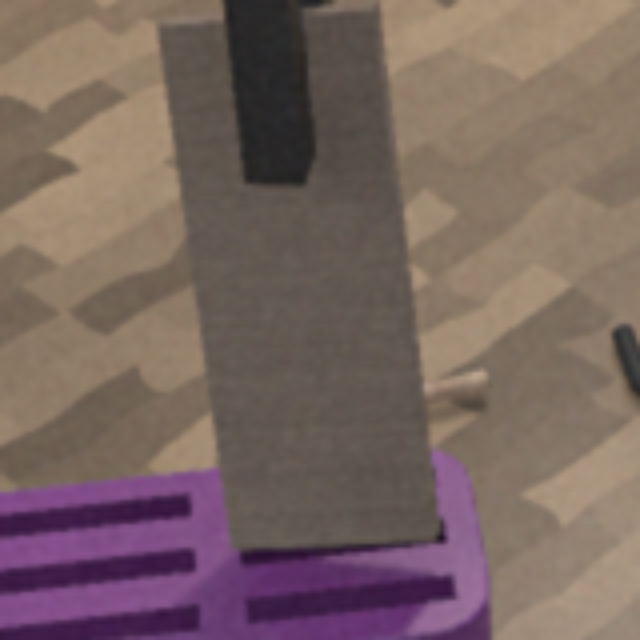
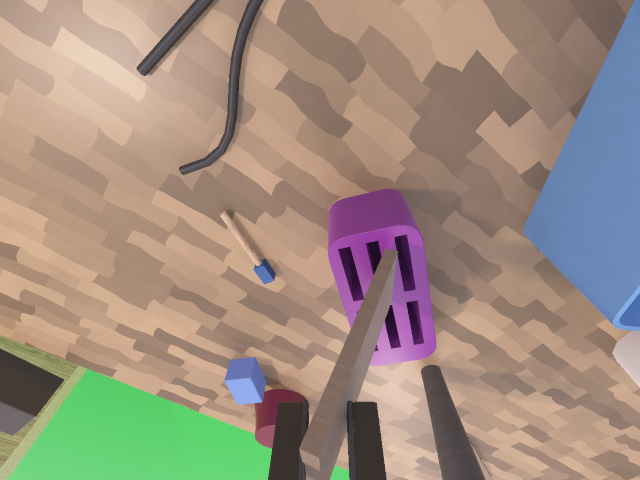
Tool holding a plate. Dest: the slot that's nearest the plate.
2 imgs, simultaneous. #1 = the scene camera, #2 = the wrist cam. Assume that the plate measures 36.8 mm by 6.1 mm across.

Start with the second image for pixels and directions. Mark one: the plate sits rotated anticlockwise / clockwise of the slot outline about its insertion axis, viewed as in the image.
clockwise
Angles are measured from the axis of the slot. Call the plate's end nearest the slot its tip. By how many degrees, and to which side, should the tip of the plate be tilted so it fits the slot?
23.7° to the left
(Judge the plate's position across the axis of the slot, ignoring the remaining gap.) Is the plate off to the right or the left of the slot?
It's off to the right.
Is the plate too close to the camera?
No.
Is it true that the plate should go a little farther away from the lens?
No
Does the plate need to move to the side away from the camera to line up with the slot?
No
